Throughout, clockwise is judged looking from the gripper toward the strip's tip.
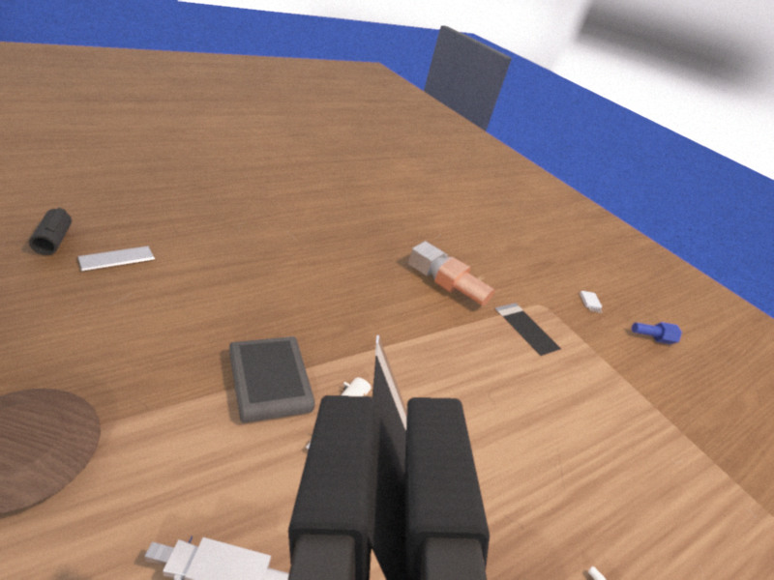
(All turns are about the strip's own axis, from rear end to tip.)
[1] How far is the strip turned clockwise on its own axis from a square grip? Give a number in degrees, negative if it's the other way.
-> -19

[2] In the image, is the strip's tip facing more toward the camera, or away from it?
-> away

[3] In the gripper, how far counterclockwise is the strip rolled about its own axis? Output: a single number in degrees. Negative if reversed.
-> 19
